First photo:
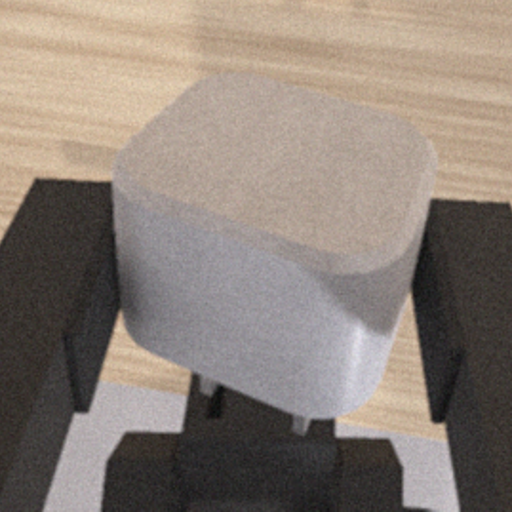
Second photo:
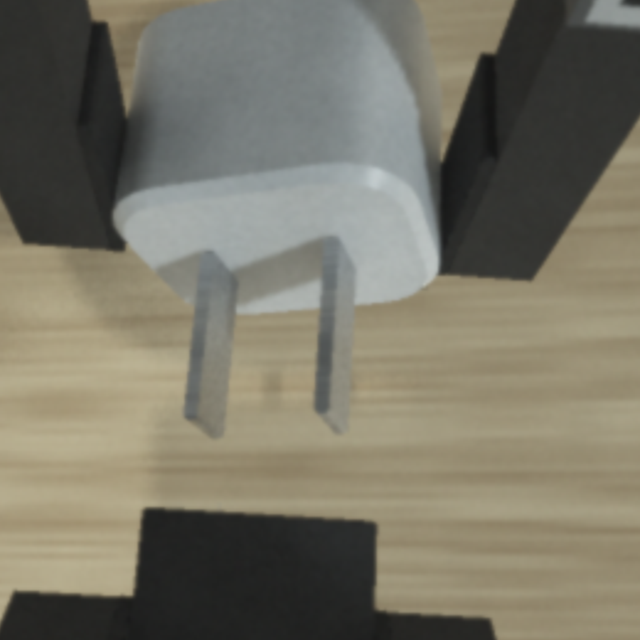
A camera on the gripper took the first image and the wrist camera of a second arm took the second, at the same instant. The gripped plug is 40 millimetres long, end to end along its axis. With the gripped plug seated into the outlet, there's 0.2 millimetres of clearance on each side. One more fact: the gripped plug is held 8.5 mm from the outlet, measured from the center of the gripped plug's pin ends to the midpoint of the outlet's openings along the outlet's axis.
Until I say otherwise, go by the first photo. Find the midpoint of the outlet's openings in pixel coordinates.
(262, 395)
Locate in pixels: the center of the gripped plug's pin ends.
(261, 393)
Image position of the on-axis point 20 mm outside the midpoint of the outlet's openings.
(268, 298)
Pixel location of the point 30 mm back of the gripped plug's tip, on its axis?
(277, 221)
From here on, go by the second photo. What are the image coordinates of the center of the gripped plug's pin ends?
(265, 427)
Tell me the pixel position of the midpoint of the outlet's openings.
(259, 527)
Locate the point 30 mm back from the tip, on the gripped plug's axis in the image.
(288, 153)
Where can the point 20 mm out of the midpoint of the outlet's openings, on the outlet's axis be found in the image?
(271, 337)
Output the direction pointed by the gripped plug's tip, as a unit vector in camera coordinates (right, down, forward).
[-0.07, 0.95, -0.29]
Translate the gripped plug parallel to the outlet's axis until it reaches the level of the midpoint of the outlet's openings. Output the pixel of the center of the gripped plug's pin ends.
(260, 515)
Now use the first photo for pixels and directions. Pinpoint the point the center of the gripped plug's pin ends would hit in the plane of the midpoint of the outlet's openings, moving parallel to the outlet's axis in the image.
(259, 431)
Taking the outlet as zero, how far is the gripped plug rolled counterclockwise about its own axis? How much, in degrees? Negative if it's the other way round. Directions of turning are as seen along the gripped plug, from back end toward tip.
-21.4
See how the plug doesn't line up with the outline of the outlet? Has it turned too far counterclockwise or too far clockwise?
clockwise
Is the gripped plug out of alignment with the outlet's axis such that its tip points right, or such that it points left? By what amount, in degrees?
Left, 0.9°
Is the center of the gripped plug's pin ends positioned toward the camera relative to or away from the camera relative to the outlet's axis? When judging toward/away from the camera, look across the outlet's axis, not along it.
Toward
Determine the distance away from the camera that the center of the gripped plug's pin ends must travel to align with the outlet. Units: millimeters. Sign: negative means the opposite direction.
5.3
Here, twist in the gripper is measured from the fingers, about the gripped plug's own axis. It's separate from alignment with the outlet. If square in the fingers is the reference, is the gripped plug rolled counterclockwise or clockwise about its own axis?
Clockwise
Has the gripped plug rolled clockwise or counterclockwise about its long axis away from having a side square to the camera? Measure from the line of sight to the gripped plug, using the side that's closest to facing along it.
Clockwise
